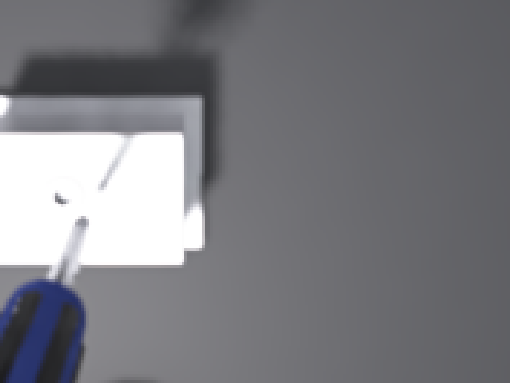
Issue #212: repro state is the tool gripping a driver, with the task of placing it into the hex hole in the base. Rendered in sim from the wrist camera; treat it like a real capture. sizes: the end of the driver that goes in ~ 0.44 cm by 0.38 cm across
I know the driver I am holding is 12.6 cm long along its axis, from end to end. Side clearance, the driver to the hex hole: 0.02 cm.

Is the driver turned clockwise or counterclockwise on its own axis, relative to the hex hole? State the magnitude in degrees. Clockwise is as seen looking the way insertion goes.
Hard to tell from this view: probably between 16° clockwise and 19° counterclockwise. A closer look or another angle would help.

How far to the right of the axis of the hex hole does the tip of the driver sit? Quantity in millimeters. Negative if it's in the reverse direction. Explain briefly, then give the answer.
Leading end at (83, 222), hex hole at (62, 197)
Gap along the axis ≈ 9.5 mm
Pushed straight in, it lands at (87, 212)
Its miss has a component of 24.4 px right
Scale that way ≈ 4.56 px/mm
Offset = 24.4 / 4.56 = 5.4 mm
Answer: 5.4

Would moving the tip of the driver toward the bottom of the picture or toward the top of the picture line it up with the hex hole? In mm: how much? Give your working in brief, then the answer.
Leading end at (83, 222), hex hole at (62, 197)
Gap along the axis ≈ 9.5 mm
Pushed straight in, it lands at (87, 212)
Its miss has a component of 15.2 px toward the bottom of the picture
Scale that way ≈ 4.47 px/mm
Offset = 15.2 / 4.47 = 3.4 mm
Answer: Up, 3.4 mm

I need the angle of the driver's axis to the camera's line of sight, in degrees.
17°

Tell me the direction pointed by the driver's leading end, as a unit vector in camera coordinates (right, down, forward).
[0.01, -0.17, 0.99]

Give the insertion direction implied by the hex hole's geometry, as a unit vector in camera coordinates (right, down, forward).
[0.00, -0.14, 0.99]

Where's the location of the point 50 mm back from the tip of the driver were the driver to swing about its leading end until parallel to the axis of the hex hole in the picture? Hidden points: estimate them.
(53, 295)
